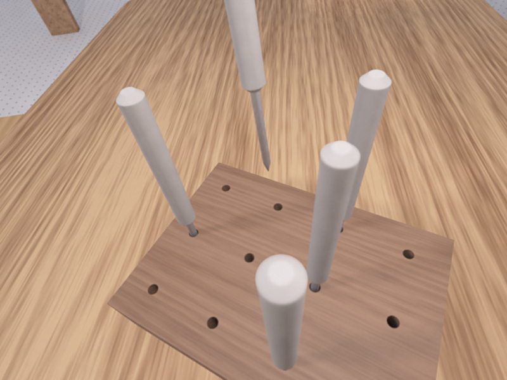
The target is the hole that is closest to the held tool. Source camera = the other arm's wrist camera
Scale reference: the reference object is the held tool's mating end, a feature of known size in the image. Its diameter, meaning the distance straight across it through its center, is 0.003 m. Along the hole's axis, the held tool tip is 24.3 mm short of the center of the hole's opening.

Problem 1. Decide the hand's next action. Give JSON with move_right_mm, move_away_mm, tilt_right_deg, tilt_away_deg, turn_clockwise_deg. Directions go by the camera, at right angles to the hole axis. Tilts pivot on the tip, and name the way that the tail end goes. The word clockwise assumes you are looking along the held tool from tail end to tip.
{"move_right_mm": 3.2, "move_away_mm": 0.3, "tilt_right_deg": 4, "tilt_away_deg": -4, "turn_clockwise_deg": 0}

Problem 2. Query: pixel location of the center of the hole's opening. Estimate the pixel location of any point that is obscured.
(278, 206)

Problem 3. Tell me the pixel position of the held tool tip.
(268, 170)

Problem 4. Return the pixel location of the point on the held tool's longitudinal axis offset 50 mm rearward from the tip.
(244, 33)

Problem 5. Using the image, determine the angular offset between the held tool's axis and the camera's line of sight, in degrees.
47 degrees

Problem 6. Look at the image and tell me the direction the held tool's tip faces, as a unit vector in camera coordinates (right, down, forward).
[0.16, 0.68, 0.71]

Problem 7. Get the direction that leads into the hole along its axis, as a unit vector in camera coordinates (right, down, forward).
[0.09, 0.63, 0.77]

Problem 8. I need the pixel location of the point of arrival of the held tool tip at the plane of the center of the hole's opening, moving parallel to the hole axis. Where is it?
(270, 207)

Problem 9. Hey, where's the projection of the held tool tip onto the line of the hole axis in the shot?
(276, 169)
